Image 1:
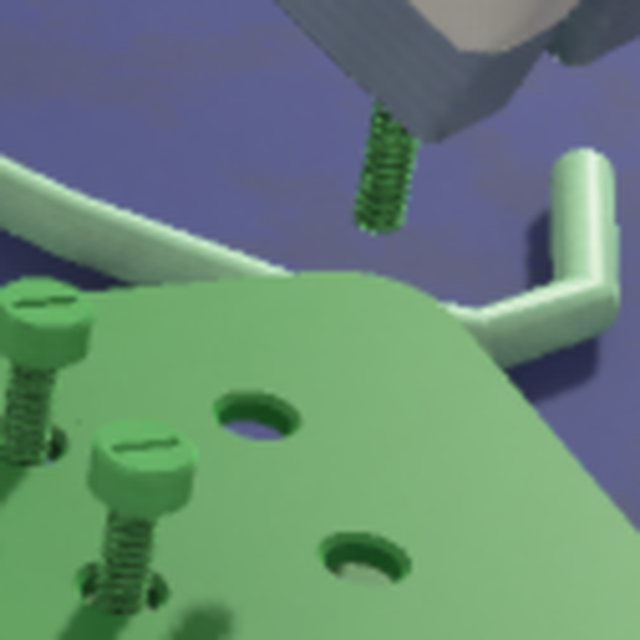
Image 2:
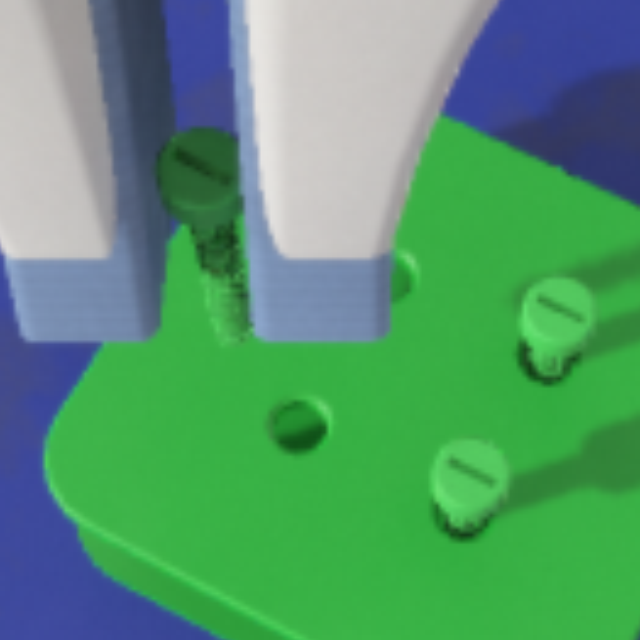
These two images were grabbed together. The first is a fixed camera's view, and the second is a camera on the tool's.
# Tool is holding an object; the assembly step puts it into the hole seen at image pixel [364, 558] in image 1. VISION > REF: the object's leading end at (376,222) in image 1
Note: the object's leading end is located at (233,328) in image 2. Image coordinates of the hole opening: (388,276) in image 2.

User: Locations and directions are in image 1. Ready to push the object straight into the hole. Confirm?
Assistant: No. Move the object 3.1 mm right and 15.0 mm toward the camera. Then guide it straight in.
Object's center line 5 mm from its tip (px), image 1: (392,145)
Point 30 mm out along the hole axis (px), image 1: (463,80)
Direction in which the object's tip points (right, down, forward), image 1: [-0.09, 0.84, 0.54]
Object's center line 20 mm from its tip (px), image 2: (208,200)
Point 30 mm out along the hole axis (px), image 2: (392,82)
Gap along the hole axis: 12.8 mm
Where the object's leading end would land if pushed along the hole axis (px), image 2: (245,391)
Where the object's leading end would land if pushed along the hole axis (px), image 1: (339,410)

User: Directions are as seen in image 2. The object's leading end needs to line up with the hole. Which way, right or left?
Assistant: Right

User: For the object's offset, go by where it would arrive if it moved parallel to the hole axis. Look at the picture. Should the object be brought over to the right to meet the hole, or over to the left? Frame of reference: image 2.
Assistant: right
